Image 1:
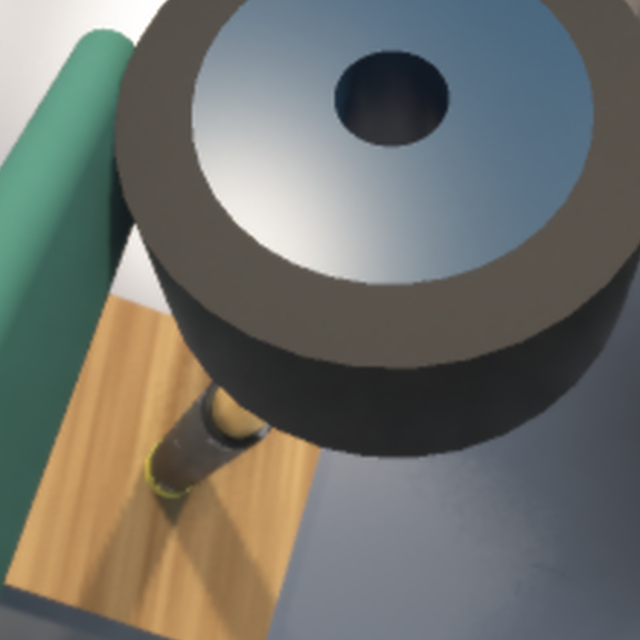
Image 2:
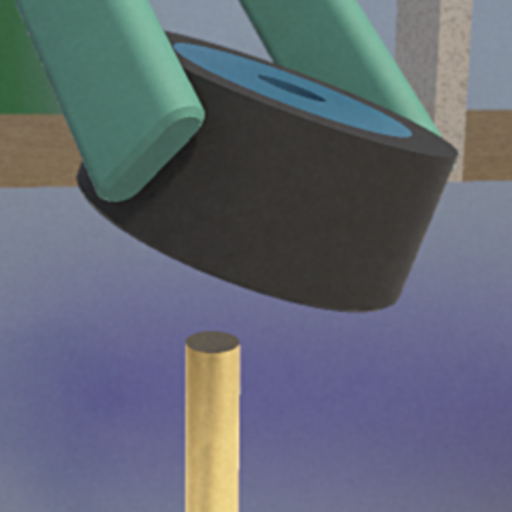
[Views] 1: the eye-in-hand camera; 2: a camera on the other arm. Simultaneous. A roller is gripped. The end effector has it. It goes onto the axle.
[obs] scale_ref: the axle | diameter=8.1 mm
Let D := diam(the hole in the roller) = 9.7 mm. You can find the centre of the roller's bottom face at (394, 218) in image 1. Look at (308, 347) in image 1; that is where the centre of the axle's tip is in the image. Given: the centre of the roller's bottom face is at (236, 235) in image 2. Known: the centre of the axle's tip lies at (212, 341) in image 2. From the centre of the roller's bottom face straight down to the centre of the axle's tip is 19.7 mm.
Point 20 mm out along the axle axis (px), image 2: (213, 212)
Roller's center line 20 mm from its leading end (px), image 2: (287, 99)
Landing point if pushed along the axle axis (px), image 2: (234, 369)
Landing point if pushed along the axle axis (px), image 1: (345, 268)

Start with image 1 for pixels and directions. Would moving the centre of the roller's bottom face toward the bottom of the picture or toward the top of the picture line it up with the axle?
Down

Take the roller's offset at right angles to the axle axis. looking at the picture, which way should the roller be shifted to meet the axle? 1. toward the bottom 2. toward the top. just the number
1

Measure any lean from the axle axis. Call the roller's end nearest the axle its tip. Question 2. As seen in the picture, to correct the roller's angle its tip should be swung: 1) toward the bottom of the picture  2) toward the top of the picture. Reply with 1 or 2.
2

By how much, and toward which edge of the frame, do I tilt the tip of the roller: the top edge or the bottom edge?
10.8° toward the top edge

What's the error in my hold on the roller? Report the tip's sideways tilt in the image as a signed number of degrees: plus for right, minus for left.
16.6°

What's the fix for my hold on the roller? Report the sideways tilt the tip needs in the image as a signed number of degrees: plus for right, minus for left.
-16.6°
